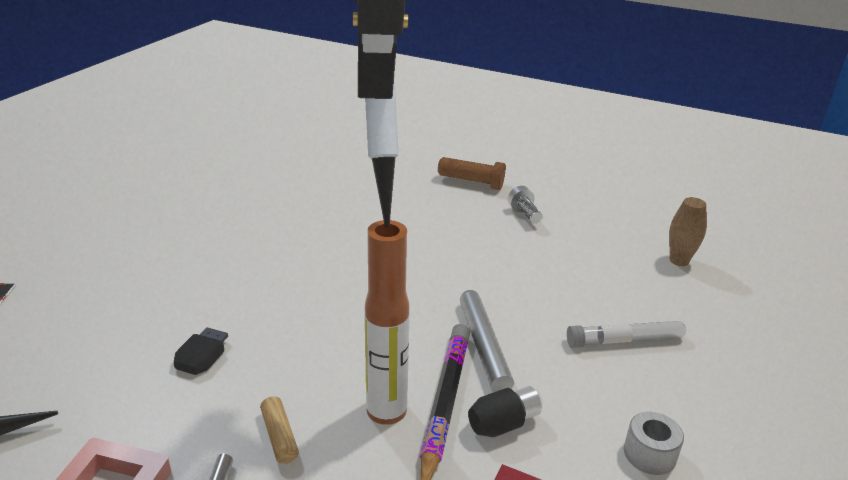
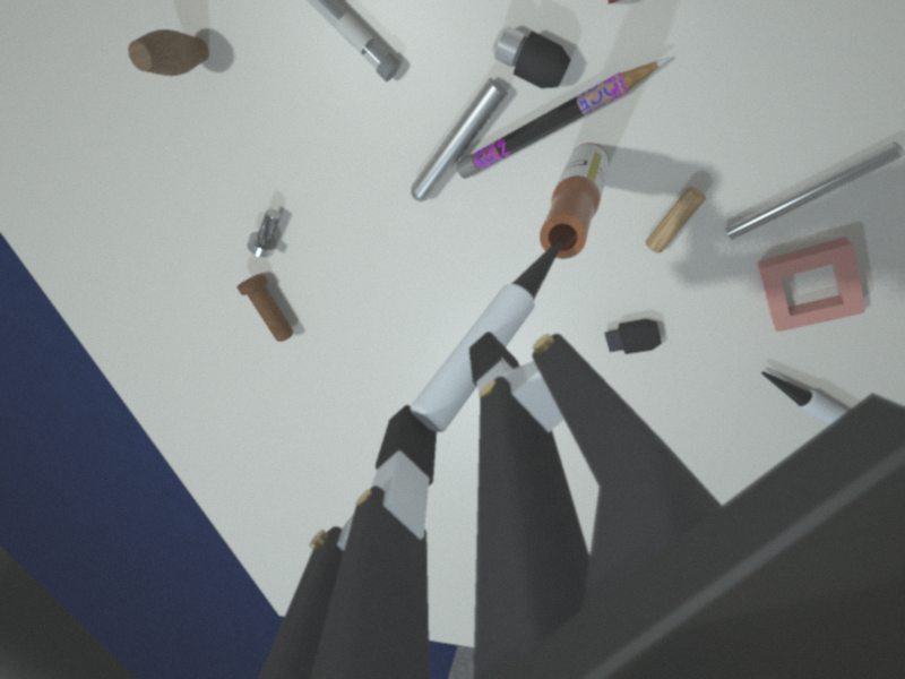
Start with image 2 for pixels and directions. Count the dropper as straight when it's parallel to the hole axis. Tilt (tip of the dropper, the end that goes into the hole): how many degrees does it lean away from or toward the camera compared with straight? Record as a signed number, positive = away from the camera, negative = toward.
-29°
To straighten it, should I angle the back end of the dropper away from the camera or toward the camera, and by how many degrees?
Toward the camera, 29 degrees
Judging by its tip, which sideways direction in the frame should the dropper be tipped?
Left
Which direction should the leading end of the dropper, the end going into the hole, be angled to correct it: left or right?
left
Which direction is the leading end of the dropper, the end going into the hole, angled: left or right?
right
